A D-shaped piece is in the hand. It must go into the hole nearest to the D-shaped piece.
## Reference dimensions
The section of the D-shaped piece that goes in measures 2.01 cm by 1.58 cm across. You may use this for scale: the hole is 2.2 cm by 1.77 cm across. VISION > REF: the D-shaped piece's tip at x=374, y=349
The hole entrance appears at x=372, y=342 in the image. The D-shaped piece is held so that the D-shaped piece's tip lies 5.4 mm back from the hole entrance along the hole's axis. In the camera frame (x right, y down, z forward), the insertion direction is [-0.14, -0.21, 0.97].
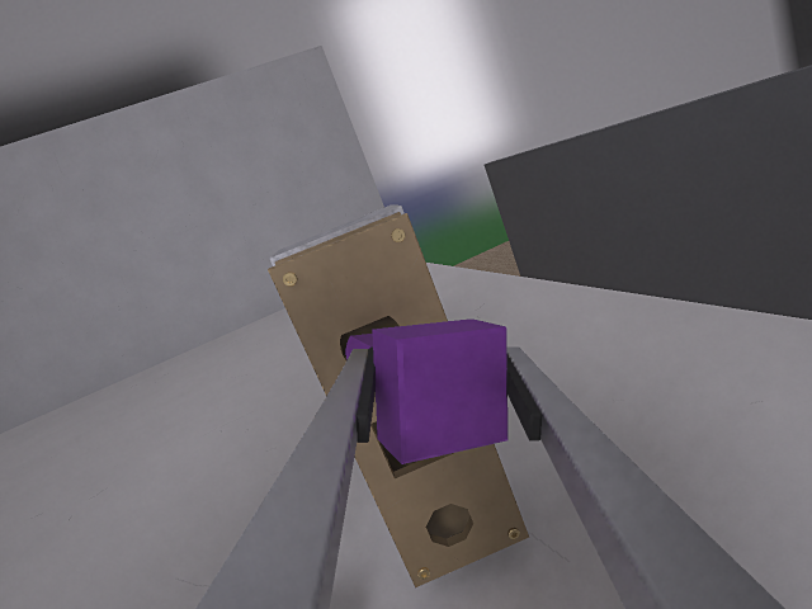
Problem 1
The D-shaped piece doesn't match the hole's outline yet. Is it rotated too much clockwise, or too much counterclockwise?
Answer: It's rotated too much clockwise.
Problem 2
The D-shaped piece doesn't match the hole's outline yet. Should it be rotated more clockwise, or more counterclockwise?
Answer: It should be rotated more counterclockwise.
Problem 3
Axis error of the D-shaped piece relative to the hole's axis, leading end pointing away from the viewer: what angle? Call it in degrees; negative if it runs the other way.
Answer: 3
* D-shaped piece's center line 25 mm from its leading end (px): x=403, y=365
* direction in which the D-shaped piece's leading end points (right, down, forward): [-0.39, -0.09, 0.92]
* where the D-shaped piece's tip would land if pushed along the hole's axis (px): x=373, y=345
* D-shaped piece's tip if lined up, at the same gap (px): x=373, y=347
